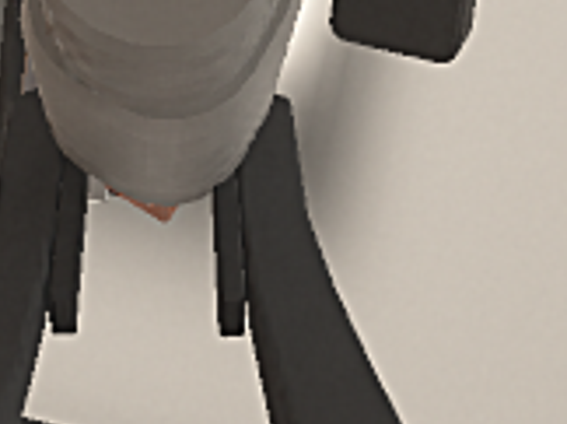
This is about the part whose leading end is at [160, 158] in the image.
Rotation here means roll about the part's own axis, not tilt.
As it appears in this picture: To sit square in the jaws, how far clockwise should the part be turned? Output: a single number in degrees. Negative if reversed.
-30
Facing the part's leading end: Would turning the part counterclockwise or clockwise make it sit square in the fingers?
clockwise
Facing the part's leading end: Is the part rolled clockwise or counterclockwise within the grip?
counterclockwise
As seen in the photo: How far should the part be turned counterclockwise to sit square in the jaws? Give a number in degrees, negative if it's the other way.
30
